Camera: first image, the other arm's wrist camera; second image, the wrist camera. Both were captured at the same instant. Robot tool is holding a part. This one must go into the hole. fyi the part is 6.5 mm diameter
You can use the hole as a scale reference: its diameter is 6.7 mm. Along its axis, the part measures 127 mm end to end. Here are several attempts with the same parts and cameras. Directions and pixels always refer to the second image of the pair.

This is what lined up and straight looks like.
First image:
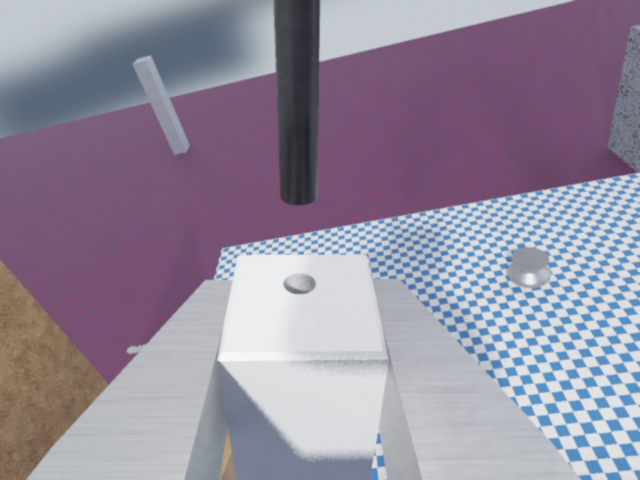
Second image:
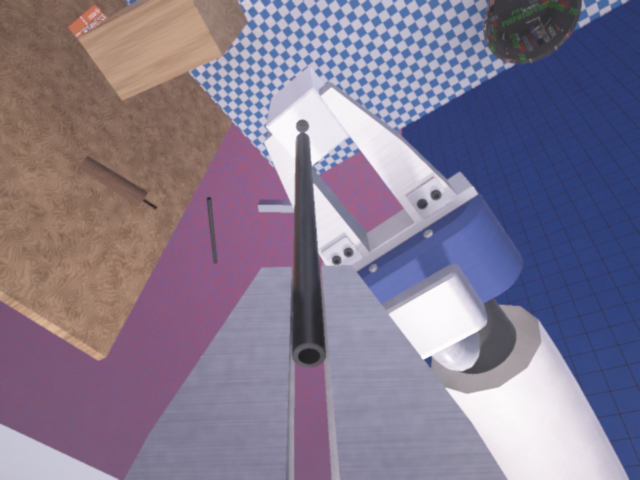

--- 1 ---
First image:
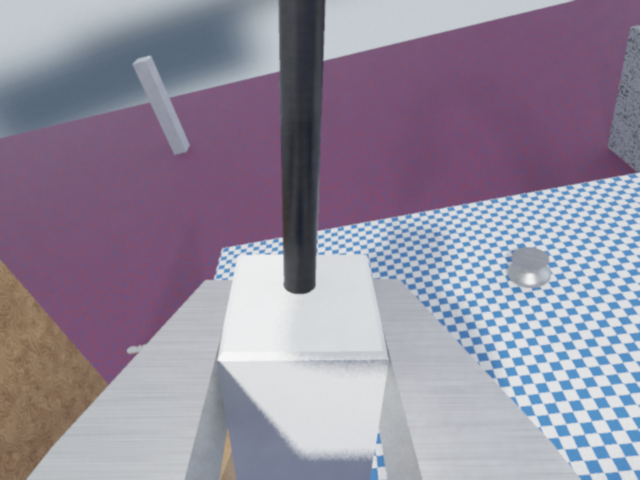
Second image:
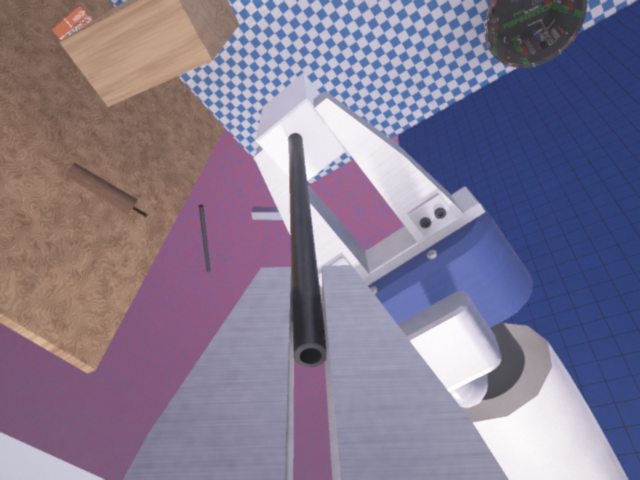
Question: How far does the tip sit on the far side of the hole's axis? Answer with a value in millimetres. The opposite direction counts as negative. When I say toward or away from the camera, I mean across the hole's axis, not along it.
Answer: 0.0
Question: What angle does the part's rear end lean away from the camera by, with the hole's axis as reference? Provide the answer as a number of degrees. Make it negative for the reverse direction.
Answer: 0
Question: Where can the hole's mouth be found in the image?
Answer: (295, 140)
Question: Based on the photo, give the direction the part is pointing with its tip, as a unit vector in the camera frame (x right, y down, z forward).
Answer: [-0.05, -0.51, 0.86]
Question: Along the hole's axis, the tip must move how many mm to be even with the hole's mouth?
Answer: 0.2 mm

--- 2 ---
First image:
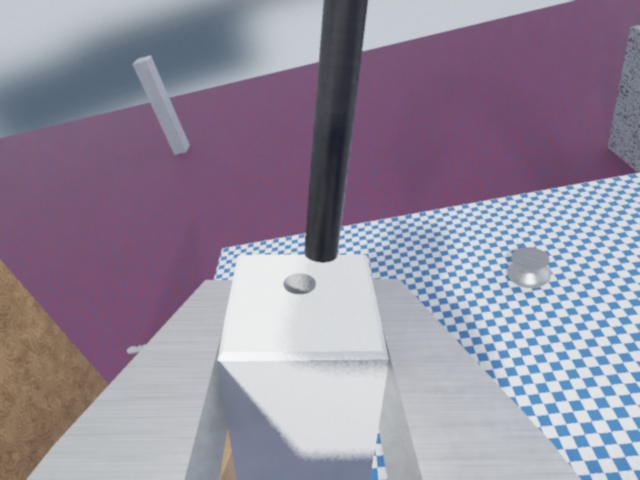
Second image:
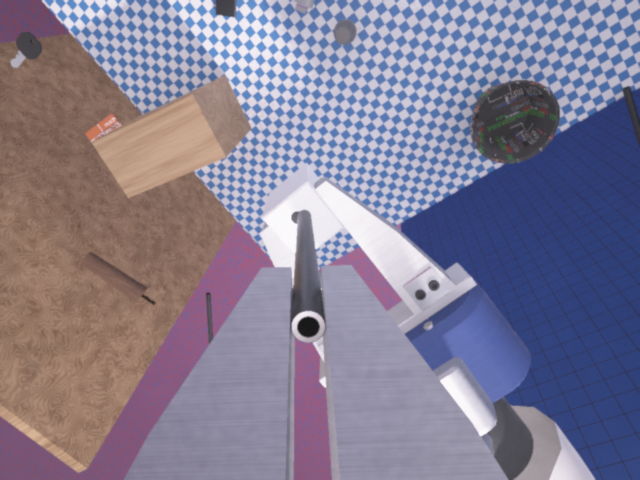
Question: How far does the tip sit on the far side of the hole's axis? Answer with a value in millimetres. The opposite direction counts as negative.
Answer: -2.6
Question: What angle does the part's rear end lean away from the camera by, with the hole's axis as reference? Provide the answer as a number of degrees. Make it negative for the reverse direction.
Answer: -6
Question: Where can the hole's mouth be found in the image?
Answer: (297, 217)
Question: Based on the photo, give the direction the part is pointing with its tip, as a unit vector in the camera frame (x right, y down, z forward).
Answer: [-0.01, -0.20, 0.98]
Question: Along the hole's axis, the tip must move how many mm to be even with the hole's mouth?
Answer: 7.4 mm

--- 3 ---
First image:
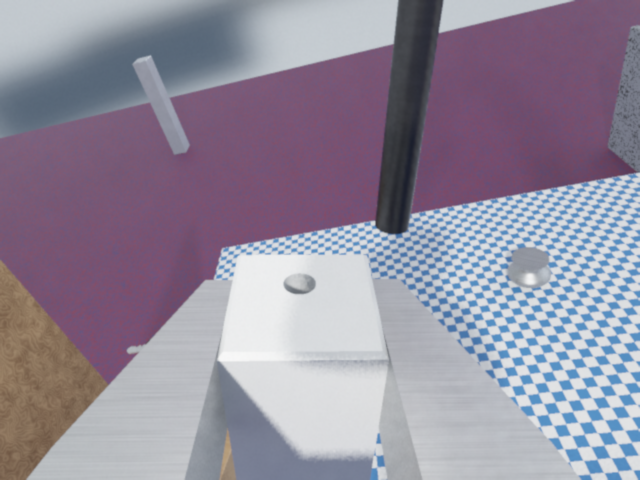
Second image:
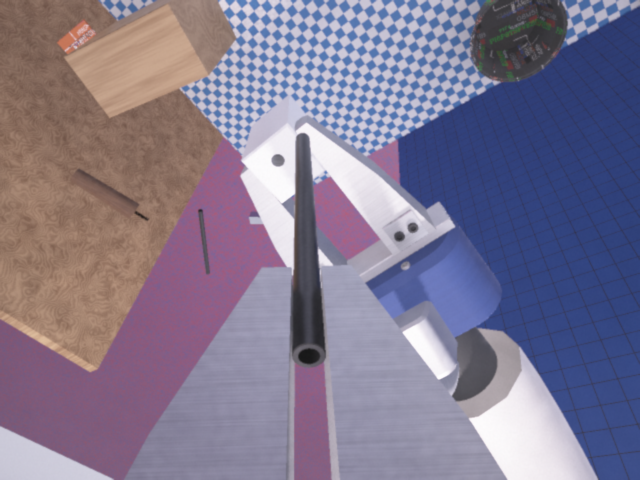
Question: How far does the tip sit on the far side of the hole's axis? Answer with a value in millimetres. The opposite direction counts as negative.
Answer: -14.8
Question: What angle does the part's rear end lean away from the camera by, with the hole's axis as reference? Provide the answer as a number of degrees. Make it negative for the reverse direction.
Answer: 0
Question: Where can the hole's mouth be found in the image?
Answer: (277, 160)
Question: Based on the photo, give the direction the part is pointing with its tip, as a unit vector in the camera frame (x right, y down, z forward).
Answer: [-0.02, -0.51, 0.86]
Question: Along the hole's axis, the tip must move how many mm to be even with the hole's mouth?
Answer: 11.6 mm
